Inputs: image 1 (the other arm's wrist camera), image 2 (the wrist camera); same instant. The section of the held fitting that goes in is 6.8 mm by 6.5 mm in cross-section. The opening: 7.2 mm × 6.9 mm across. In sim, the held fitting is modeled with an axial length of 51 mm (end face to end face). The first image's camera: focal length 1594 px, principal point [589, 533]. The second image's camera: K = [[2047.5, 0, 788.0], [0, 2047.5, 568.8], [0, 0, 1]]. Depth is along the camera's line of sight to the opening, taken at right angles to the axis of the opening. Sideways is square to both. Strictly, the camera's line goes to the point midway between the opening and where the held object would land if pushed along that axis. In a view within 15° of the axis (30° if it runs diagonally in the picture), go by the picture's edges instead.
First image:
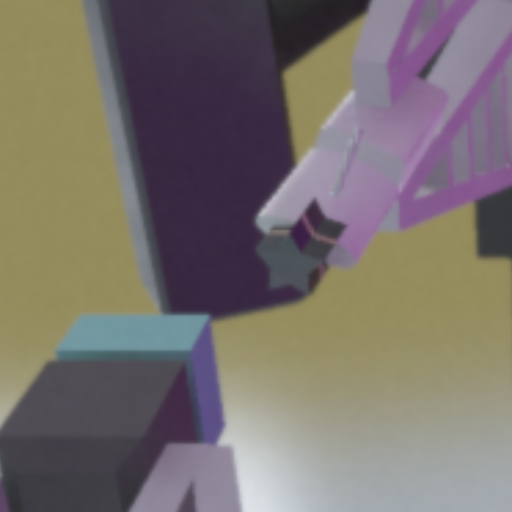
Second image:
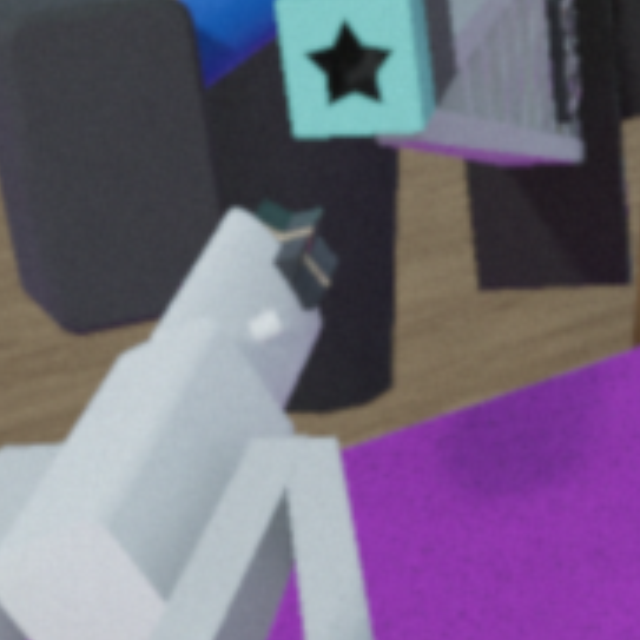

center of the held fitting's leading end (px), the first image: [289, 266]
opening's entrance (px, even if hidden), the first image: [154, 371]
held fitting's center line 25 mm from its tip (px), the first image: [352, 175]
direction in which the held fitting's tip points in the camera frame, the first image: [-0.12, 0.54, -0.84]
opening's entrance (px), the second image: [350, 66]
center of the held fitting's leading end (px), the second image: [293, 238]
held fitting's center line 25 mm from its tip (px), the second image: [210, 393]
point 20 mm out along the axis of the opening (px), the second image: [301, 126]
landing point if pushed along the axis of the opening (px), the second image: [340, 170]
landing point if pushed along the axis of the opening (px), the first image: [249, 351]
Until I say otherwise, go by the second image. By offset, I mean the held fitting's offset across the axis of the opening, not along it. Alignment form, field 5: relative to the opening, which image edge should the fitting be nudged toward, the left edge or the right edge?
Right edge
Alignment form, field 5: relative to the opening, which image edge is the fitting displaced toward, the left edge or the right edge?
Left edge
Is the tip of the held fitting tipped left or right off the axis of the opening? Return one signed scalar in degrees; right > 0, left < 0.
1
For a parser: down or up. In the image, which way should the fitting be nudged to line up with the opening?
up
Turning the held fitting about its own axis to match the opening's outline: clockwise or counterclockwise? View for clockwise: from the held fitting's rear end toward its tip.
clockwise
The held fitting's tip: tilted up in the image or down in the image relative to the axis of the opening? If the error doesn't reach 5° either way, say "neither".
up
